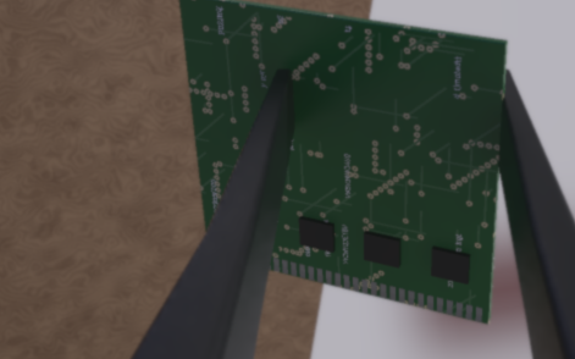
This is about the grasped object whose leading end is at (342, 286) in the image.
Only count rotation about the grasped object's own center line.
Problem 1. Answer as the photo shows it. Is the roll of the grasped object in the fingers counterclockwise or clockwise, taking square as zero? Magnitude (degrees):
19° clockwise
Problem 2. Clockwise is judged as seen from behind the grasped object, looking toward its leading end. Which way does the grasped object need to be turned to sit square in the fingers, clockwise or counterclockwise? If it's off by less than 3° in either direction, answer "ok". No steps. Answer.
counterclockwise
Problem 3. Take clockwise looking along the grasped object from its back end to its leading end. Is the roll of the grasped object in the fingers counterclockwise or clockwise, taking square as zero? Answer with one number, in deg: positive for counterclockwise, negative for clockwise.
-19
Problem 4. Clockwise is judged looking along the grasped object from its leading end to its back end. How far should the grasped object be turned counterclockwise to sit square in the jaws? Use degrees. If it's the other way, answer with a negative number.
-19
